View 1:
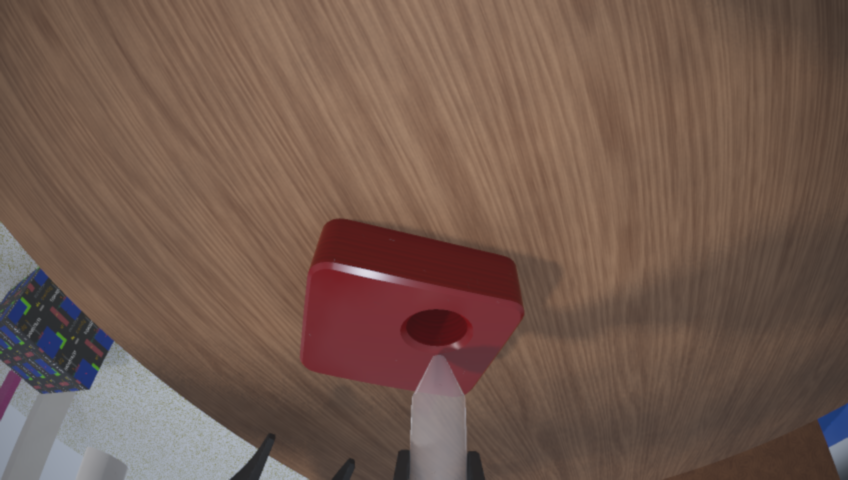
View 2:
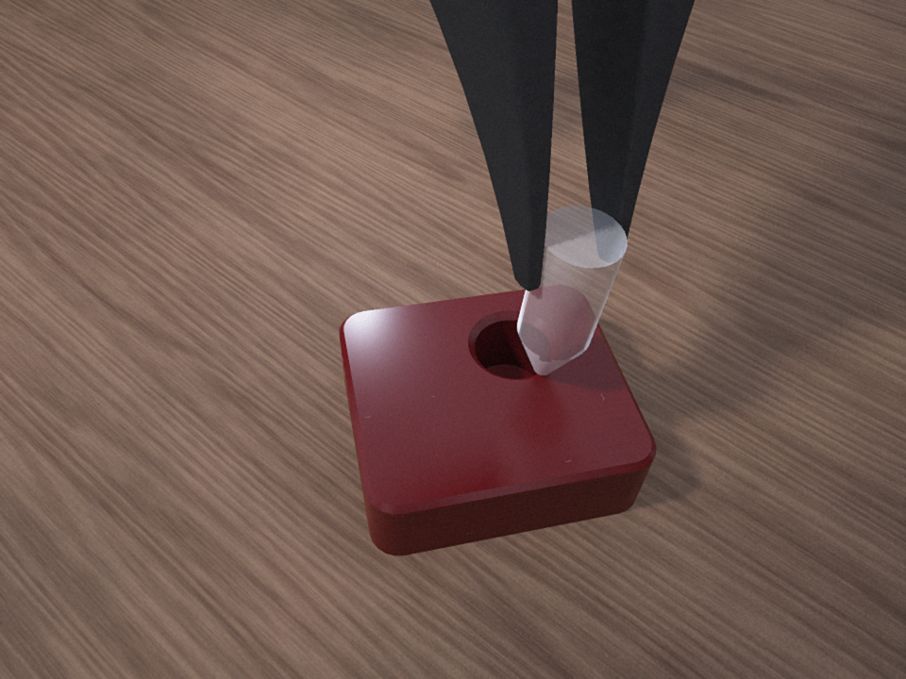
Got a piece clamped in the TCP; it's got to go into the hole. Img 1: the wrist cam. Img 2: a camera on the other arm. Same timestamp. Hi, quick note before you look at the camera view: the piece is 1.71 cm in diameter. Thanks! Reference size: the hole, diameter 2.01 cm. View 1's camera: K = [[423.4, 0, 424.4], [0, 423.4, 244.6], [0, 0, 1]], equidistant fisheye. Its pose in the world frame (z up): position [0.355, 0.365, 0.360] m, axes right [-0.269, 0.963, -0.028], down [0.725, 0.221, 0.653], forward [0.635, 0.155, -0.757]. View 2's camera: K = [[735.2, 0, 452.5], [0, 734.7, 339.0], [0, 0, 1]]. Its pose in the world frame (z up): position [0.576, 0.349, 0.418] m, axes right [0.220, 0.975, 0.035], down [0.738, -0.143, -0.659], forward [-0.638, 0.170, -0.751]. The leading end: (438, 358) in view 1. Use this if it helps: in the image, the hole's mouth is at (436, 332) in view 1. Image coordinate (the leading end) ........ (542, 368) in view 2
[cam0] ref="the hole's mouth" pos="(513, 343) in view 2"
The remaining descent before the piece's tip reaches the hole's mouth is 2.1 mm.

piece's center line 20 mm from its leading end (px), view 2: (558, 317)
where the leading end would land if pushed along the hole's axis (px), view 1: (438, 352)
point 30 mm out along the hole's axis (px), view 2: (526, 256)
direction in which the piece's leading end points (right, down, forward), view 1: [0.02, -0.72, 0.70]
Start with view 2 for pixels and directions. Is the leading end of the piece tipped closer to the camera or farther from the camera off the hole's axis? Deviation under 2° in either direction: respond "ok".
farther
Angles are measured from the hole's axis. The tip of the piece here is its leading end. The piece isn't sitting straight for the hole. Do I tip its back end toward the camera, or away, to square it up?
Away
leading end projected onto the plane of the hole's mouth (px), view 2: (541, 373)
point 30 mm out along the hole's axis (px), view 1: (435, 416)
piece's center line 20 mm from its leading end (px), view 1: (438, 412)
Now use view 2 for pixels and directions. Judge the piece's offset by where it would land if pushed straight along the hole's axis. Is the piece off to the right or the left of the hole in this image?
The right
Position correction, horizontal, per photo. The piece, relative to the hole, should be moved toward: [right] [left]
Left
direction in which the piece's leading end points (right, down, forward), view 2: [-0.08, 0.60, 0.80]
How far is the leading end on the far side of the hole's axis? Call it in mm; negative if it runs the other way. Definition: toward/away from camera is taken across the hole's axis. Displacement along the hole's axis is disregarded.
-8.2
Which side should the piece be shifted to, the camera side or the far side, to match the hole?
The far side, 8.2 mm.
